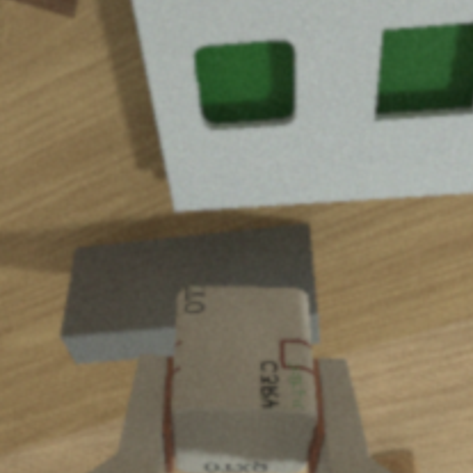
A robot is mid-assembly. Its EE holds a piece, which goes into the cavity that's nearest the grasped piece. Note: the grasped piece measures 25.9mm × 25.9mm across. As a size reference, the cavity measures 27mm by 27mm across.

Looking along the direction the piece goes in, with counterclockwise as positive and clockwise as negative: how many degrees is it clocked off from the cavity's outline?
-6°
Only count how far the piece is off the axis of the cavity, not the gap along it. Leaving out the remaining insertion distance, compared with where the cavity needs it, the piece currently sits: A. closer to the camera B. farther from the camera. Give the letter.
B
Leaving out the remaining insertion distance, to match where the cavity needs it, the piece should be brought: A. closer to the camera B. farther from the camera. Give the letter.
A
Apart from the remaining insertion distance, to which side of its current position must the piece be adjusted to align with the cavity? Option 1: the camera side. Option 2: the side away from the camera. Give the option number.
1
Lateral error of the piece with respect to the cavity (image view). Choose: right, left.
Left
